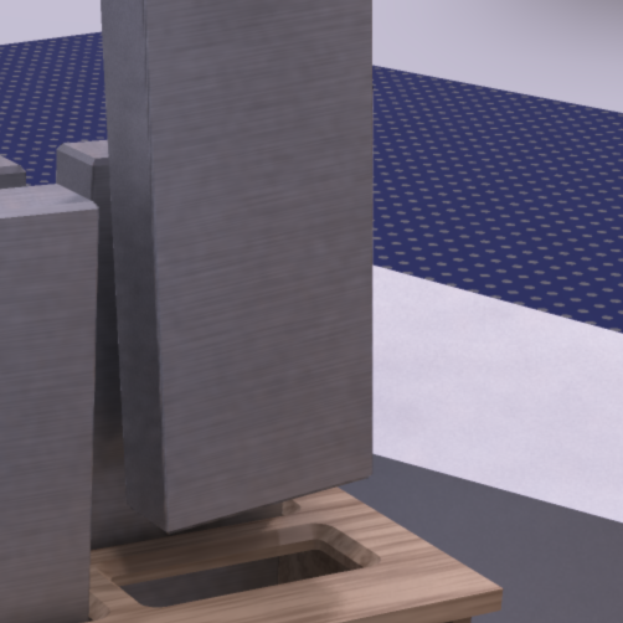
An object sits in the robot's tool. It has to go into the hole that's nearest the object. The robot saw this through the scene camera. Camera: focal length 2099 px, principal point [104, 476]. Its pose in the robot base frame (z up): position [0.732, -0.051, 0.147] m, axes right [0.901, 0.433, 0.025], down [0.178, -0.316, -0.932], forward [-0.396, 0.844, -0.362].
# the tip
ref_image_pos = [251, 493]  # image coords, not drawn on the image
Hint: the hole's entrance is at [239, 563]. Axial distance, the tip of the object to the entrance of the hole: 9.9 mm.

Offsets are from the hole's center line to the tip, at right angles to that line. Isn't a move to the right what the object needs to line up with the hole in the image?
No
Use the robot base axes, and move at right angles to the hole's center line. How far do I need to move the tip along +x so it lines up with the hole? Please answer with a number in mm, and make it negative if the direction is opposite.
-0.7
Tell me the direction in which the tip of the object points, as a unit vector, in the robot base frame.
[0.05, 0.07, -1.00]
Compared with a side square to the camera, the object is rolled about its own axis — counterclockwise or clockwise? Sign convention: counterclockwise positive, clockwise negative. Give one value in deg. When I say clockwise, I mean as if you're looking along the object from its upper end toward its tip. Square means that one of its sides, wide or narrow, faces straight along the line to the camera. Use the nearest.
+31.6
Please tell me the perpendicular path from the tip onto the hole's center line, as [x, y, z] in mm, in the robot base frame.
[-0.7, -1.0, 0.0]
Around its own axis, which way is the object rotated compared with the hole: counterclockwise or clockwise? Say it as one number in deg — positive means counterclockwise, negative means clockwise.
+1.2
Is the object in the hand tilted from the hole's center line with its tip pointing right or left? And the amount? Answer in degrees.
right, 4.2°
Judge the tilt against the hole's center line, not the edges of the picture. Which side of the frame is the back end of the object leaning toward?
Left
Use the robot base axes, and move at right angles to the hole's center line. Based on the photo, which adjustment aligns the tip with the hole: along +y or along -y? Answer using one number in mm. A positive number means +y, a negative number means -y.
-1.0
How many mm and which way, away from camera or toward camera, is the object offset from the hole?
0.6 mm away from the camera.
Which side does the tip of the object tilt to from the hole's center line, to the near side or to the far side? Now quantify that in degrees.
far side, 2.7°
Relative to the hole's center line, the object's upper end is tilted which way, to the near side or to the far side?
near side
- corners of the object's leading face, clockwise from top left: [131, 509], [327, 455], [368, 478], [168, 535]
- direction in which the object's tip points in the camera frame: [0.05, 0.92, 0.40]
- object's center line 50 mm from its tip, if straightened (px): [271, 122]
